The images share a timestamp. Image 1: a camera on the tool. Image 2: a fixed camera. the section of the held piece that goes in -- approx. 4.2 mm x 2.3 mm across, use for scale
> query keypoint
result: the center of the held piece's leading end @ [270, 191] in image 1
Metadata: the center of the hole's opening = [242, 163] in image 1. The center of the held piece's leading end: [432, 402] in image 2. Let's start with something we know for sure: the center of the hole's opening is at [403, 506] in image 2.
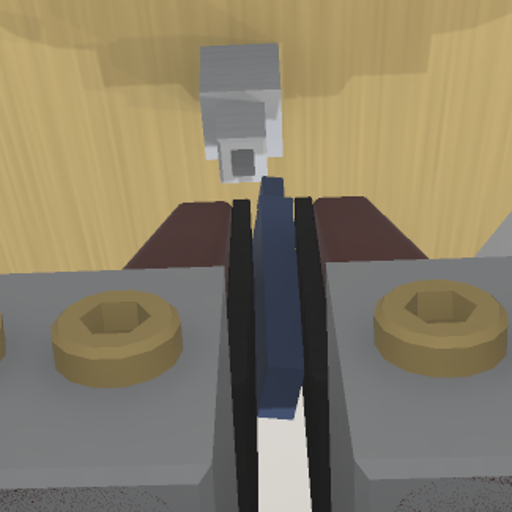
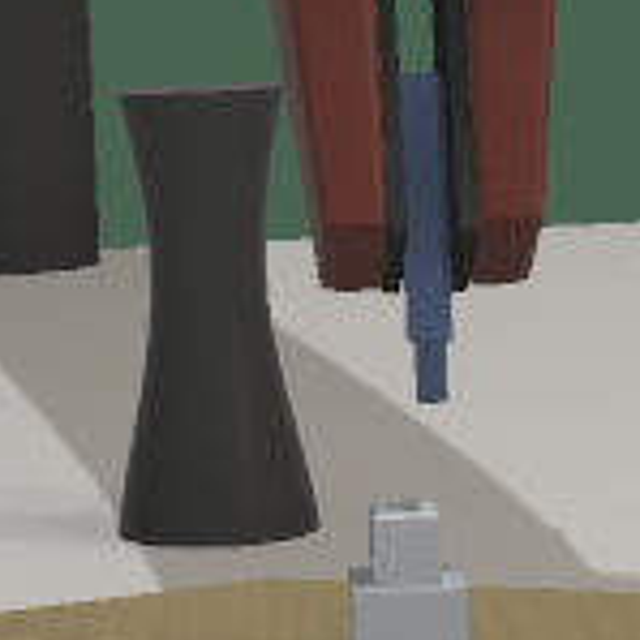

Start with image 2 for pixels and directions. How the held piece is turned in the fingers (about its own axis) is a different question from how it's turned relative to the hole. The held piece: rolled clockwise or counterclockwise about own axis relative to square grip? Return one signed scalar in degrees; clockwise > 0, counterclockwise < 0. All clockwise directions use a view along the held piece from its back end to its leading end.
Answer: 10
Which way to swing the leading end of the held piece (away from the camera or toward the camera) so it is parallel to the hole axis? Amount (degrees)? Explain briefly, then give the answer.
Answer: If it were straight, the held piece would be seen about 82° from end-on
It's seen about 92° from end-on
Its back end leans 92 - 82 = 10° away from the camera, so its leading end points toward the camera
=> away, 10°
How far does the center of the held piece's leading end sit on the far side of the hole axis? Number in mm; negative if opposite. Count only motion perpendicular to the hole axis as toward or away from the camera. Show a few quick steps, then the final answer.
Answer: Image 2: leading end at [432, 402], hole at [403, 506]
Image 1: leading end at [270, 191], hole at [242, 163]
Let g be the gap along the axis, d the offset away from image 2's camera, and s the offset to the right in image 2
s ≈ 2.8 mm
In image 2 it looks 9.0 mm out along the axis: 0.98 g + 0.18 d = 9.0
In image 1 it looks 3.1 mm out along the axis: 0.72 g - 0.69 d + 0.02 s = 3.1
Solving: g = 8.4 mm, d = 4.3 mm
=> 4.3
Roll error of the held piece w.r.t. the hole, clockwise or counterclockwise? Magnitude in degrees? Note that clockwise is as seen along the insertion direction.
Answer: clockwise, 10°
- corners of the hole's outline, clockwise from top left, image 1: [230, 149], [253, 148], [255, 175], [232, 176]
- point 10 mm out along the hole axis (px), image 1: [243, 227]
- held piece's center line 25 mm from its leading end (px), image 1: [279, 362]
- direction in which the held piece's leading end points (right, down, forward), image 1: [0.00, -0.55, 0.83]
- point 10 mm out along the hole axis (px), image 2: [399, 392]
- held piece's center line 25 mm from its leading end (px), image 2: [422, 118]
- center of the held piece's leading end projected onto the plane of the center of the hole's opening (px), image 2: [435, 496]
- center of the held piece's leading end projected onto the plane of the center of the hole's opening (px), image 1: [267, 137]
